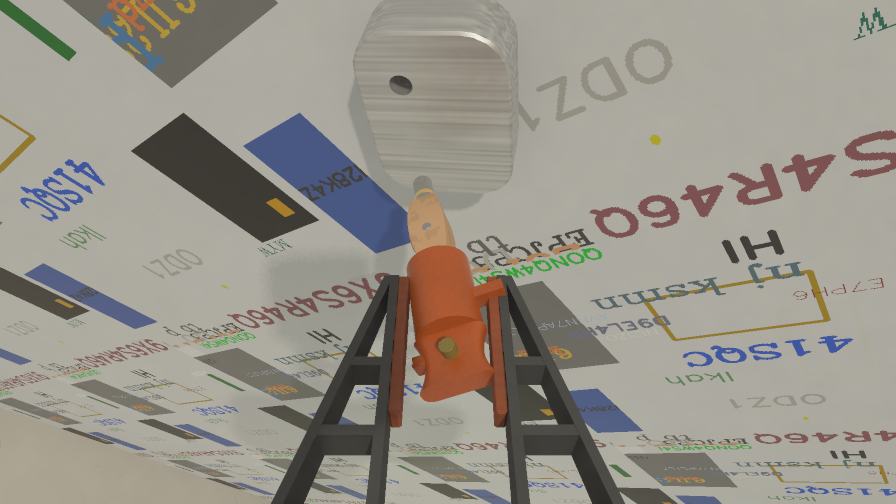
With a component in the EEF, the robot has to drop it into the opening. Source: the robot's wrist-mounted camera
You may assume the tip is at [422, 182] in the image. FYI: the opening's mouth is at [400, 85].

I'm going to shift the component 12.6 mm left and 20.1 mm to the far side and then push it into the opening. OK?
No. That move goes the wrong way. Tilt the component's tail end 15.0° left and 14.4° to the far side, pivoting on its tip. Shift the component 12.6 mm left and 20.1 mm to the near side. Then push it straight in.

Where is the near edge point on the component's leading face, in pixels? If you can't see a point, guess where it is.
[424, 175]

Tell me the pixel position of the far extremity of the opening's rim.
[398, 94]

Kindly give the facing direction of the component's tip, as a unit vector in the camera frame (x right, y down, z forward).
[-0.15, -0.71, 0.69]

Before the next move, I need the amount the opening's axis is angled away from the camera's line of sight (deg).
40.9°

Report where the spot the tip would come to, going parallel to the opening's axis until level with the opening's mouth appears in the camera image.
[430, 155]

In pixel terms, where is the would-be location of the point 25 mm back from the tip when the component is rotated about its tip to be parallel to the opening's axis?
[401, 258]
